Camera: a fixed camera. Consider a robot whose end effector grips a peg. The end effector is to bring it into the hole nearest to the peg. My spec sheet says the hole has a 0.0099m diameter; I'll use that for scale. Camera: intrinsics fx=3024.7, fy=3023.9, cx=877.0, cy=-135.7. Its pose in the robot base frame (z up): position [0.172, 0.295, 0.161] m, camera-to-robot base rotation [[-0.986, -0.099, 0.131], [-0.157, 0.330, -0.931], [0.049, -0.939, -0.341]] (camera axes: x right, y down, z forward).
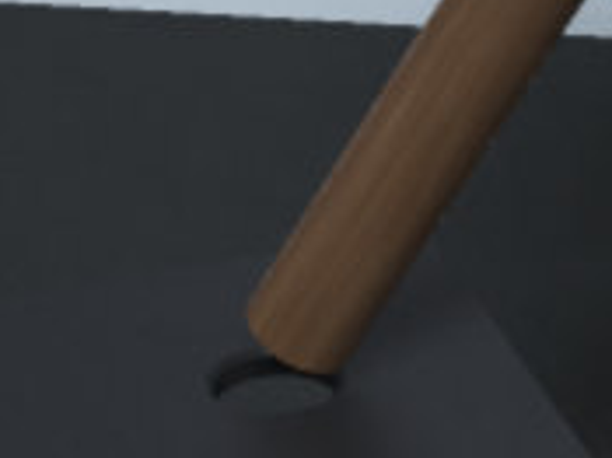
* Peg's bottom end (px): (299, 332)
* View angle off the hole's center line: 60 deg
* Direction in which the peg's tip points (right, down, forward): [-0.53, 0.78, 0.34]
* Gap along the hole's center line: 3 mm
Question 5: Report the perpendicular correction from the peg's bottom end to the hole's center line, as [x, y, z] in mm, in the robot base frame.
[1.3, 1.9, 0.0]
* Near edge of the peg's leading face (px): (295, 367)
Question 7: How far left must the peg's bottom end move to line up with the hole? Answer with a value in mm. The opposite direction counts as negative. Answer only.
2
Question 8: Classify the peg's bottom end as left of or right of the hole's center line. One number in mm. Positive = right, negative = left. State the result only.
2
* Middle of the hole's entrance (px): (275, 379)
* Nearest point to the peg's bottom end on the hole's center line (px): (275, 341)
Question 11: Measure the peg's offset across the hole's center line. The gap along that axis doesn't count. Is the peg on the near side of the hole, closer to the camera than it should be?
No
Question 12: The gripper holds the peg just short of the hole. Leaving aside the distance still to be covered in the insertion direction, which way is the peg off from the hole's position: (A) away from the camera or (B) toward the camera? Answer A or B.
A
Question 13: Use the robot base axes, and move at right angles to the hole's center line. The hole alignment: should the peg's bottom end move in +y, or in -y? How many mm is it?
2 mm +y
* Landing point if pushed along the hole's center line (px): (299, 369)
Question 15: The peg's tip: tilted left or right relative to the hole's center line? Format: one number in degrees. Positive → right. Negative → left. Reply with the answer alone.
-28
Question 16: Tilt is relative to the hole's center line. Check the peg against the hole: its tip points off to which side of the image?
Left
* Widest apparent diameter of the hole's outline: 125 px
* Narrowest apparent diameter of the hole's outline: 61 px
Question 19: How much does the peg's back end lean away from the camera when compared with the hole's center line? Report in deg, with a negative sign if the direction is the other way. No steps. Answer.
-9
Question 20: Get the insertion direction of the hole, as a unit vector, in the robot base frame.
[0.00, 0.00, -1.00]
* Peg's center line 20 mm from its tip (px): (418, 146)
